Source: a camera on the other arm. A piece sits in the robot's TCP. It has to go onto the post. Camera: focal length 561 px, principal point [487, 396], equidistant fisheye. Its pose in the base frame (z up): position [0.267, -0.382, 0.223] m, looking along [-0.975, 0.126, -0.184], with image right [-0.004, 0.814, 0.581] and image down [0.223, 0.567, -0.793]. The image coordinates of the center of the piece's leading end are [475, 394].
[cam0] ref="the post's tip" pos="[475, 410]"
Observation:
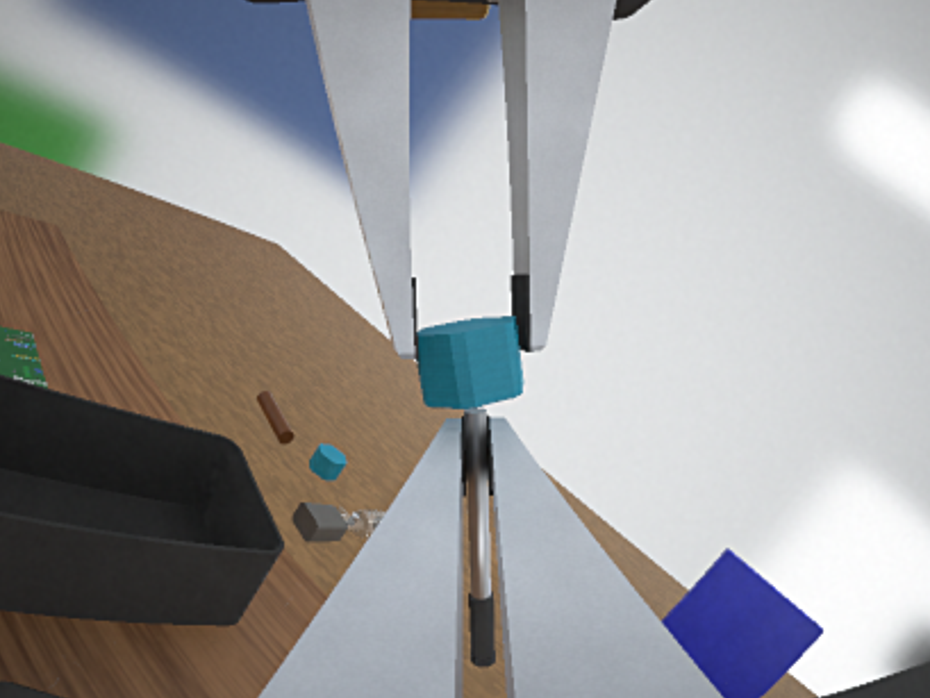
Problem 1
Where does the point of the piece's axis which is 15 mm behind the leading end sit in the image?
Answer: [467, 344]

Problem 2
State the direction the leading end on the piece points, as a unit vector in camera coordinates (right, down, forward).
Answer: [0.14, 0.96, 0.24]

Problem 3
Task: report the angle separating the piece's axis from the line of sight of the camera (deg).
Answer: 76°

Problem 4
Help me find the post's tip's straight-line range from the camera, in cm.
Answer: 16.4 cm

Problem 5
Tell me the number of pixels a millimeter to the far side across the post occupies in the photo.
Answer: 0.8

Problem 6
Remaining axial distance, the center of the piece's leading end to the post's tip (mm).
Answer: 4.3 mm

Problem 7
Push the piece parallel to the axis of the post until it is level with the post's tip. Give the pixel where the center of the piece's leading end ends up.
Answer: [475, 408]

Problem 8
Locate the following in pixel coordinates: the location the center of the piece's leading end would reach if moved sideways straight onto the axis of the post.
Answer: [474, 396]

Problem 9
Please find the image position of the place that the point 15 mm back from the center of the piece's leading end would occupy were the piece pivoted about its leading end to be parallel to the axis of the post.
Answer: [473, 344]

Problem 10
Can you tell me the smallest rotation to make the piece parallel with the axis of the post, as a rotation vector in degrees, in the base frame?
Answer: [-7, -1, -1]

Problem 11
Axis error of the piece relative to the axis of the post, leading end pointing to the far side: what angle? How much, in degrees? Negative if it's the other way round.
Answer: 1

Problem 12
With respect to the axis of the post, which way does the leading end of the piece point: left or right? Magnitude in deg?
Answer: Right, 7°

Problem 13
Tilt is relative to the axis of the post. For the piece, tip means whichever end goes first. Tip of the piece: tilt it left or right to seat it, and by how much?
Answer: Left by 7°

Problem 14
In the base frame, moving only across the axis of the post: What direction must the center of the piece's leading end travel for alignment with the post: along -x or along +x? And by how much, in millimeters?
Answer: Can't tell exactly from this view: probably between 6.0 mm -x and 6.0 mm +x. A closer look or another angle would help.

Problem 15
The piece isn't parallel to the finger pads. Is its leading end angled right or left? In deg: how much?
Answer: Right, 7°

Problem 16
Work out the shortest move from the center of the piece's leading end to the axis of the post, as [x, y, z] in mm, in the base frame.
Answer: [2.5, -0.1, 0.0]

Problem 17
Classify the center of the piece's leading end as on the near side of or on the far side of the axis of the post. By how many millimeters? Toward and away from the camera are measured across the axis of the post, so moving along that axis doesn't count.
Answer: Unclear from this view: somewhere between 6.0 mm to the near side and 6.0 mm to the far side. I'd look again from closer, or from another side.

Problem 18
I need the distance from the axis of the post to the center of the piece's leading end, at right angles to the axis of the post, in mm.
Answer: 2.5 mm
